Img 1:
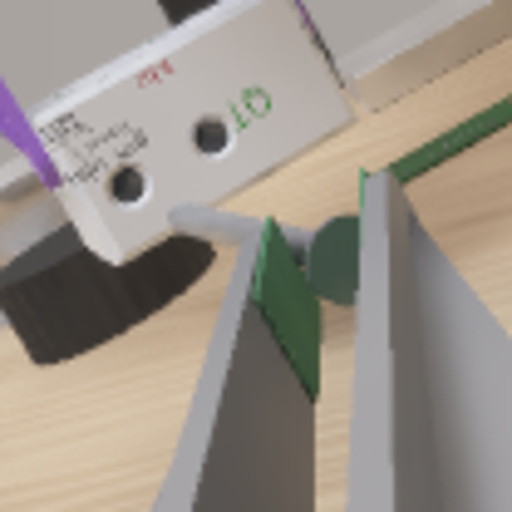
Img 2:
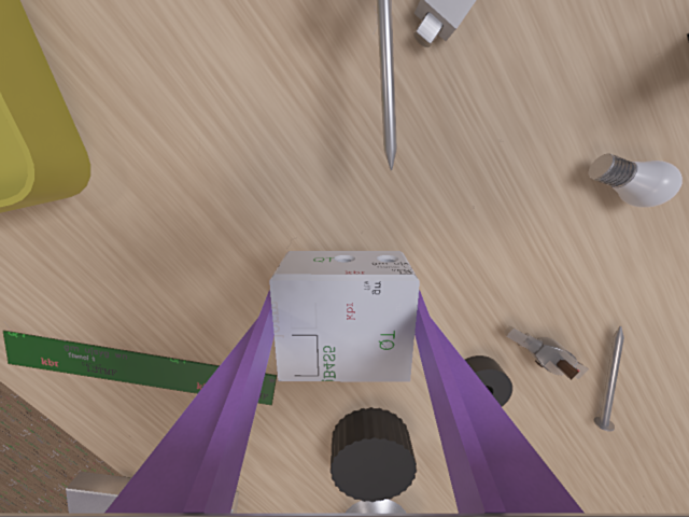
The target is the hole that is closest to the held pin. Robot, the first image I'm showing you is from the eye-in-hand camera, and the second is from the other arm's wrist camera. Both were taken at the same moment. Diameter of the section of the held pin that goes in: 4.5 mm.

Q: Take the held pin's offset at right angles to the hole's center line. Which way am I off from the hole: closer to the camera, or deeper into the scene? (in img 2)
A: Deeper into the scene.

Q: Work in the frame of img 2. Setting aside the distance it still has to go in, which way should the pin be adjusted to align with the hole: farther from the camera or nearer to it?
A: Nearer

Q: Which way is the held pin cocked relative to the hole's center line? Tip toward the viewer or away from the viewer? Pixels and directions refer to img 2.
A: toward

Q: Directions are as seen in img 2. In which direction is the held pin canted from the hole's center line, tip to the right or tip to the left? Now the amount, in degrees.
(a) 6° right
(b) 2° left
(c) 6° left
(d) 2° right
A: a

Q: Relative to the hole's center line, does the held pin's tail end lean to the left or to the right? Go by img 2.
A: left
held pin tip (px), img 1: (170, 213)
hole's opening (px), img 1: (128, 186)
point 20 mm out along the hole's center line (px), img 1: (148, 191)
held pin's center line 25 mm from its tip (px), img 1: (223, 227)
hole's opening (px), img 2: (387, 258)
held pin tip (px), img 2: (391, 170)
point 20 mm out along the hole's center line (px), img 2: (390, 204)
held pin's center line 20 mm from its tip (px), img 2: (388, 106)
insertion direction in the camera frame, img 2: [0.00, 0.95, 0.33]
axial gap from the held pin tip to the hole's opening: 31 mm
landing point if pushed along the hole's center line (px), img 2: (386, 256)
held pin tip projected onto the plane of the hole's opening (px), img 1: (137, 202)
